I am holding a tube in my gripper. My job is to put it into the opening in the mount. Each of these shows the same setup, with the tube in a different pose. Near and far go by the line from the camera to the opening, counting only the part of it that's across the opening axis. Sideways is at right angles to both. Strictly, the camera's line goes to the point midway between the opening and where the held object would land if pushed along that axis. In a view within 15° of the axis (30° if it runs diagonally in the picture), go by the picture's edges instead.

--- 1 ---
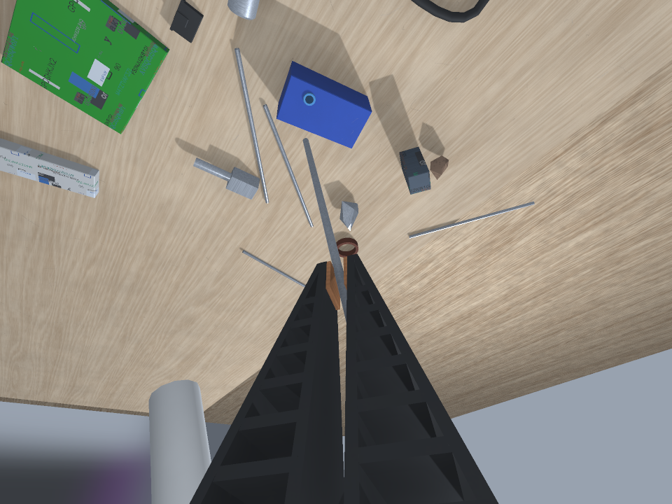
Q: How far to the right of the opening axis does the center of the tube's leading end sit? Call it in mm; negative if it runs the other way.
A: -3
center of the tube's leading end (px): (305, 140)
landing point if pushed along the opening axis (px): (305, 101)

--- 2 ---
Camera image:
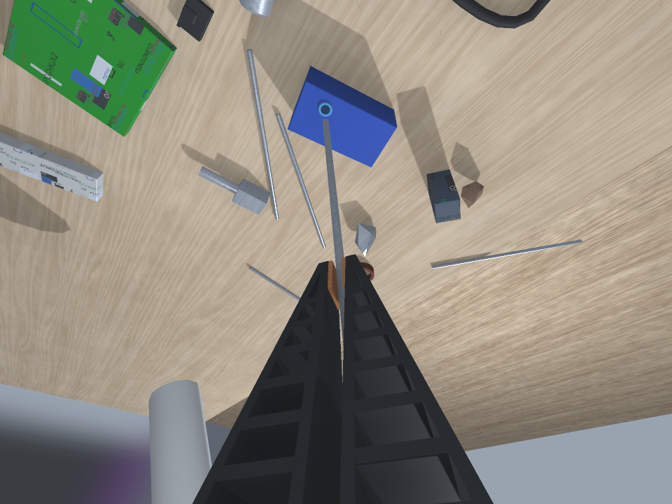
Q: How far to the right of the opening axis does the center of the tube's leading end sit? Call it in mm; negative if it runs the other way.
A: 1
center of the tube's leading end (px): (325, 121)
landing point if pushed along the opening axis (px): (327, 108)

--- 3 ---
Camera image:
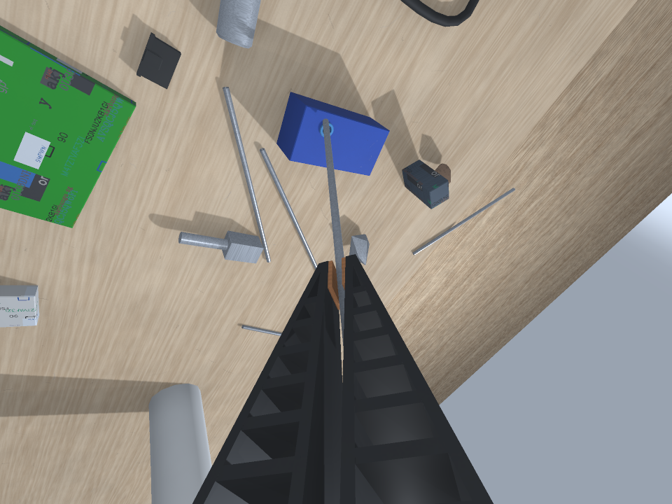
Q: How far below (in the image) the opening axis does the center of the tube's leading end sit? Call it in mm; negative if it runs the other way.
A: -4
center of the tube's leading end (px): (325, 121)
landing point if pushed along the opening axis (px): (323, 119)

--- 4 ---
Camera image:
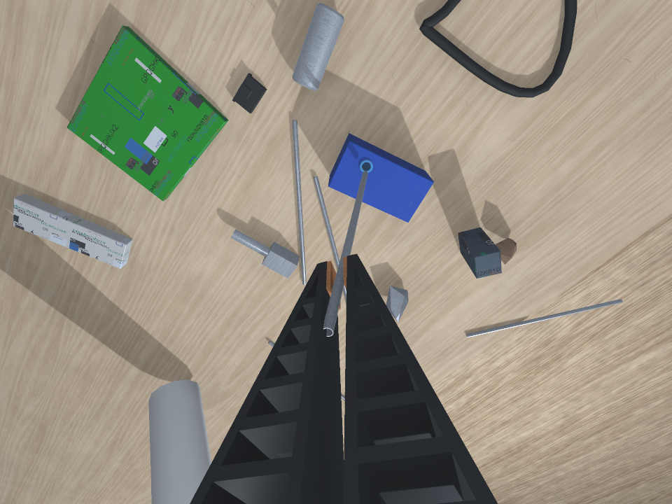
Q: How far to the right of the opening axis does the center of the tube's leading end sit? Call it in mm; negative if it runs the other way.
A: -2
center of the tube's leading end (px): (365, 173)
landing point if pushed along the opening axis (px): (364, 171)

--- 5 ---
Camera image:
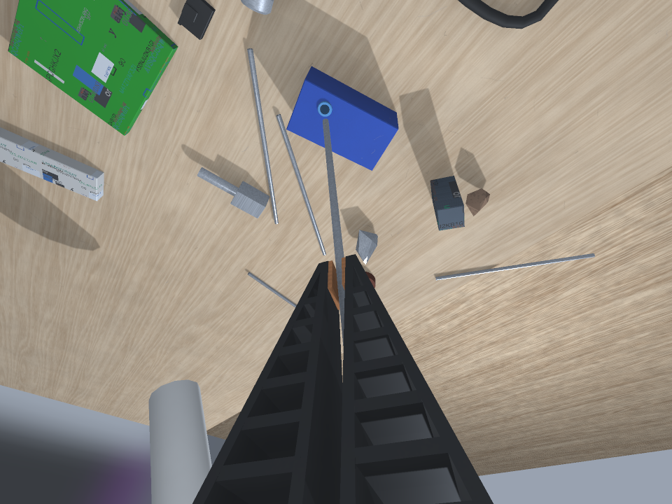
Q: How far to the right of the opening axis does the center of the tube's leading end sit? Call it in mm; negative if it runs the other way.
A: 3
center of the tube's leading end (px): (325, 121)
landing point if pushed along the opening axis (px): (327, 112)

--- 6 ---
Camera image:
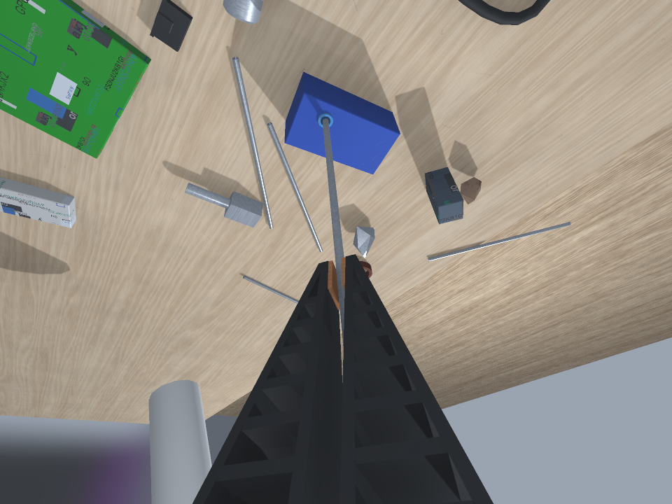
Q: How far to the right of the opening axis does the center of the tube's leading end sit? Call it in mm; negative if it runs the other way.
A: 0
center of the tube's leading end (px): (325, 121)
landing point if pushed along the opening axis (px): (325, 121)

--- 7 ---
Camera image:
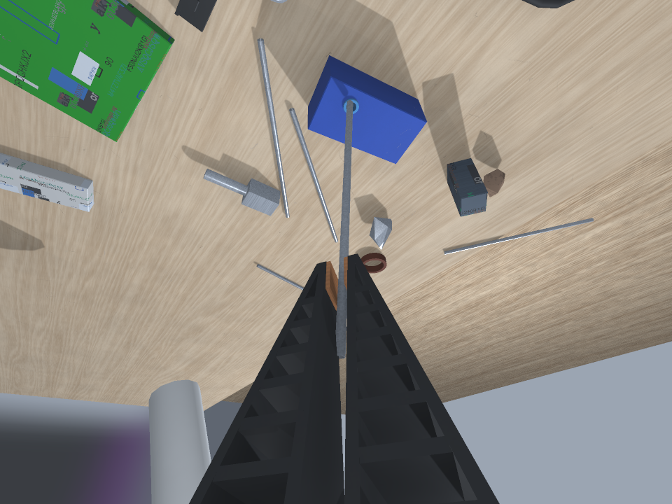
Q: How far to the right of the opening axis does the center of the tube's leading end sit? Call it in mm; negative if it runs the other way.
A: 0
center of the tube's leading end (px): (349, 103)
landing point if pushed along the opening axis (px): (349, 101)
